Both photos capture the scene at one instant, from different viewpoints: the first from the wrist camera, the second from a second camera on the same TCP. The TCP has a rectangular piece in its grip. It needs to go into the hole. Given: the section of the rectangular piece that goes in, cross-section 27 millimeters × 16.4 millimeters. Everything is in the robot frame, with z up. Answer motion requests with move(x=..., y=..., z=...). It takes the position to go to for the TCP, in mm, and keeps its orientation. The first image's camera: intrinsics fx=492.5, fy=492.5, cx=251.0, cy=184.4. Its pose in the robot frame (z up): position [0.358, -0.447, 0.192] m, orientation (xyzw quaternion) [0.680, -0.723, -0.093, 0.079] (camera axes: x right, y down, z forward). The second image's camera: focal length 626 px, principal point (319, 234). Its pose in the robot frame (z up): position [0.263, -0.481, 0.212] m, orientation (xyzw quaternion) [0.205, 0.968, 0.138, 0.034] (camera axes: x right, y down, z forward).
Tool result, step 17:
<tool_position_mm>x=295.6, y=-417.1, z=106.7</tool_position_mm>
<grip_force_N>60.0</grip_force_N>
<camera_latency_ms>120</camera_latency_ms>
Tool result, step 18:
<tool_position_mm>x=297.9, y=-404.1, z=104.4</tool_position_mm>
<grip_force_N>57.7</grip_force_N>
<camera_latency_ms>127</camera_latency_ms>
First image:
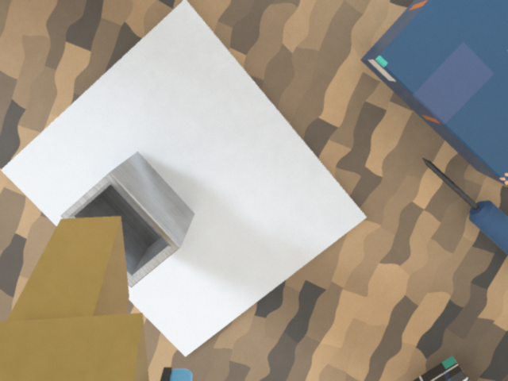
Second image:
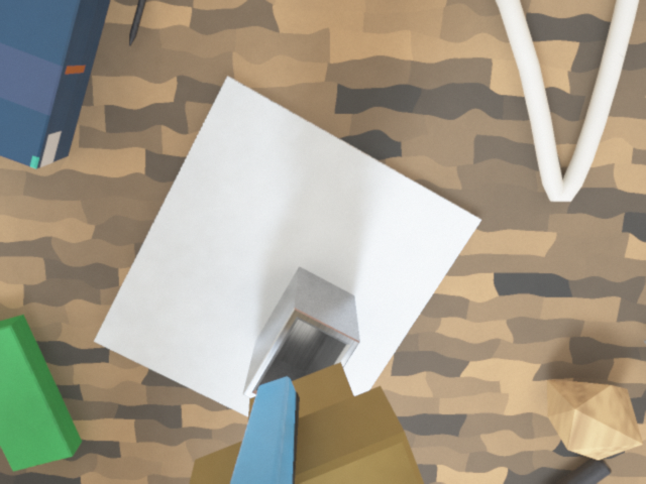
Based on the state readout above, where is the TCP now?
x=297.9, y=-404.1, z=104.4
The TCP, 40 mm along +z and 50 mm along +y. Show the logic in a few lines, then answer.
Now at x=297.9, y=-404.1, z=104.4
Move by x=0.0, y=50.0, z=40.0
x: 297.9 + 0.0 = 297.9
y: -404.1 + 50.0 = -354.1
z: 104.4 + 40.0 = 144.4
Answer: move(x=297.9, y=-354.1, z=144.4)
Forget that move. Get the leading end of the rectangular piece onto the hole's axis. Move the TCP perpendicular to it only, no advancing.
move(x=299.4, y=-406.2, z=104.4)
